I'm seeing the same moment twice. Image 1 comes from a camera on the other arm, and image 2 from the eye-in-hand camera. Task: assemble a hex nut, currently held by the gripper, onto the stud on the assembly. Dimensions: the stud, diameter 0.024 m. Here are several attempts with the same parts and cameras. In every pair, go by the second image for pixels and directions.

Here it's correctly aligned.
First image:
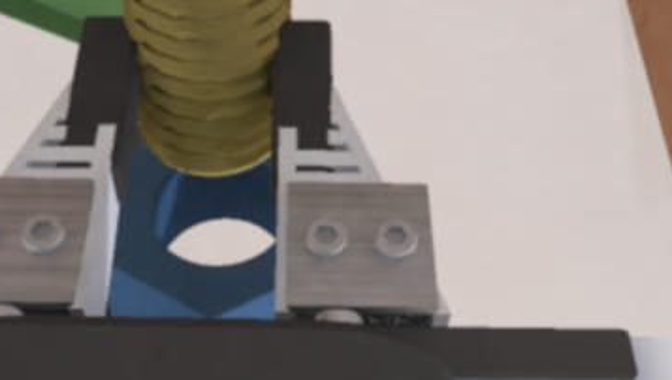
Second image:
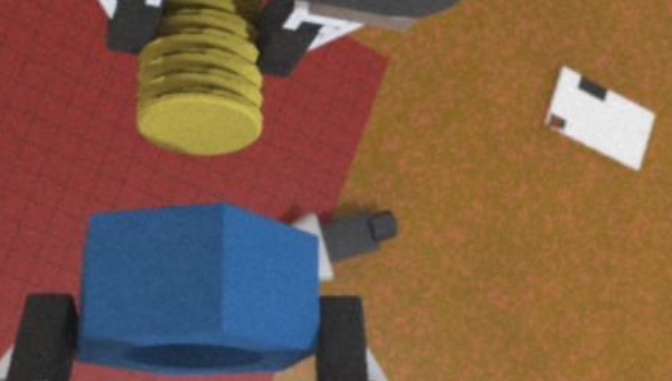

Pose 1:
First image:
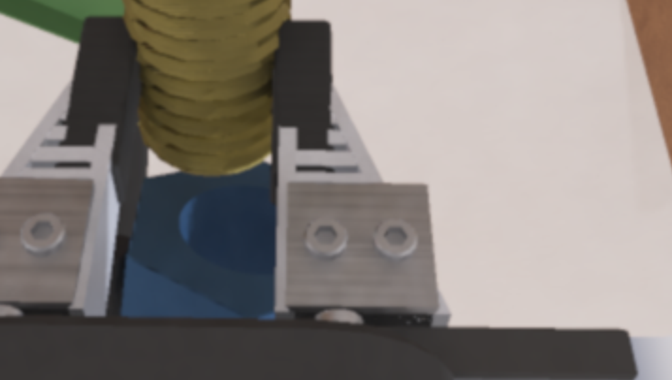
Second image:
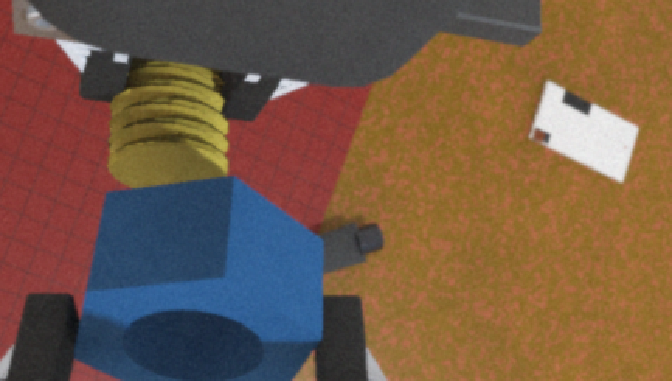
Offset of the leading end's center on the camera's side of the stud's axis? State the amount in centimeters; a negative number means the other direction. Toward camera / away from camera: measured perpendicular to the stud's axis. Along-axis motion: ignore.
0.64
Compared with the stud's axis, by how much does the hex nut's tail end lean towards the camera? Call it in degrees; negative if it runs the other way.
19
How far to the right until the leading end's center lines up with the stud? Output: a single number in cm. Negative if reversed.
-0.72
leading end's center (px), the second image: [204, 252]
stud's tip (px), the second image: [168, 174]
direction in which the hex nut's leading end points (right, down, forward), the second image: [0.04, -0.84, 0.54]

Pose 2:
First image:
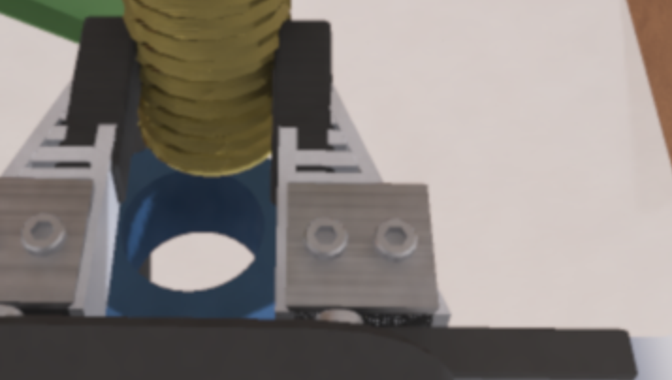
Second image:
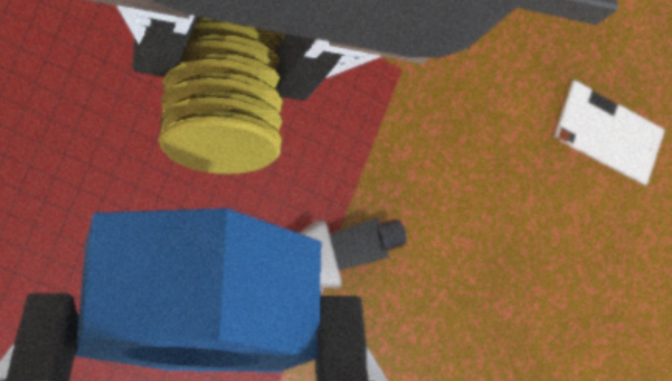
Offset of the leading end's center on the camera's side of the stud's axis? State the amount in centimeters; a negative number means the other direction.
0.61
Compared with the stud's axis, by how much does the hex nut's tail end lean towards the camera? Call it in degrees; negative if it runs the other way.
-2
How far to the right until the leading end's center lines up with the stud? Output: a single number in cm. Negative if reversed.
0.31
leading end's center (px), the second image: [198, 243]
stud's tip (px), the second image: [220, 151]
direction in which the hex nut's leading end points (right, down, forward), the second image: [0.04, -0.98, 0.20]

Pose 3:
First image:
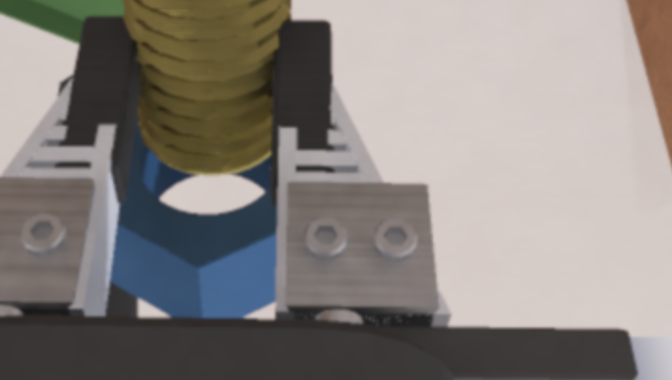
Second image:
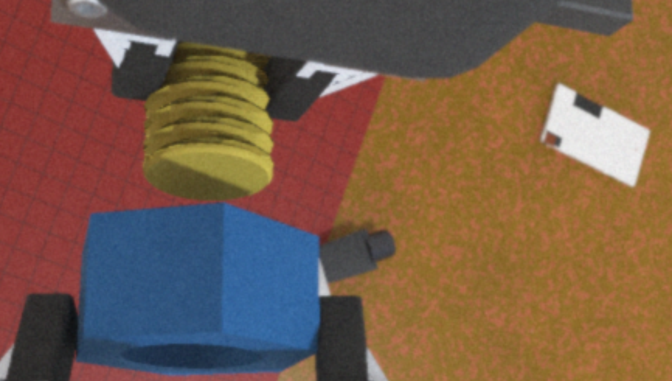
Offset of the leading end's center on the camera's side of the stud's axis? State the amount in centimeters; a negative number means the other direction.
-0.24
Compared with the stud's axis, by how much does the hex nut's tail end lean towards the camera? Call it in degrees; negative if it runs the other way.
0
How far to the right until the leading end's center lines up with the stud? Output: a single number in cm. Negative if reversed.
0.20
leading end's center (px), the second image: [196, 244]
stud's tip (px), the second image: [208, 178]
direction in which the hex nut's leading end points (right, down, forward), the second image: [0.00, -0.97, 0.23]

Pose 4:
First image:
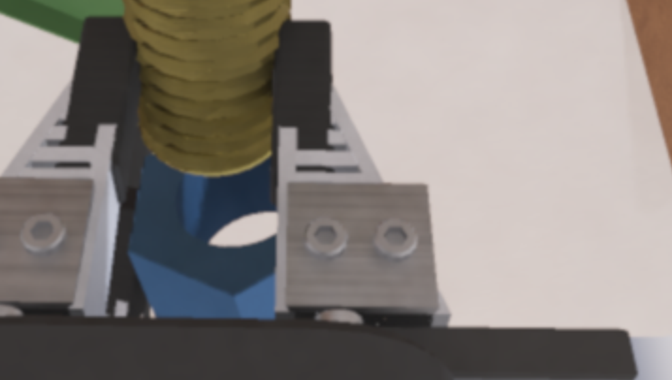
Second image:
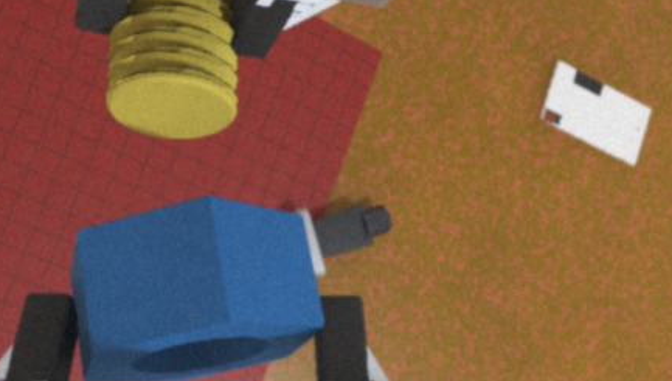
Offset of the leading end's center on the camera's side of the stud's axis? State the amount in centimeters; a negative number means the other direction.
-0.47
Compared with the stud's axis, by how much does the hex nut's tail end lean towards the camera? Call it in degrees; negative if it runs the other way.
2
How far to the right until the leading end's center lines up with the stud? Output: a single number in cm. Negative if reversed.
-0.28
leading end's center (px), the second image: [183, 245]
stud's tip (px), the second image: [172, 112]
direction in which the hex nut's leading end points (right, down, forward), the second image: [-0.18, -0.95, 0.24]

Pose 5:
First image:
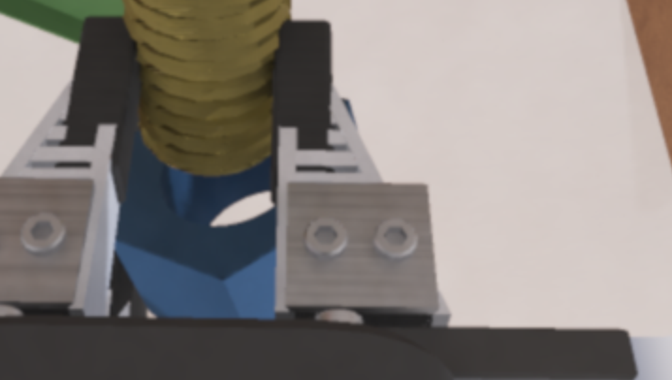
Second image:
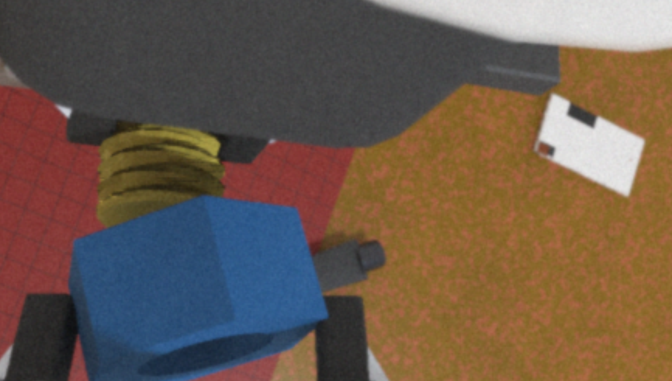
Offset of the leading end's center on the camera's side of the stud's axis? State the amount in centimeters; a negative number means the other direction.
0.38
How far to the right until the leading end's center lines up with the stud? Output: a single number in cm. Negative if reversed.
-0.35
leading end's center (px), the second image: [179, 246]
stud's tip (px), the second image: [160, 222]
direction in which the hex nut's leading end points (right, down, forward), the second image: [-0.26, -0.94, 0.22]
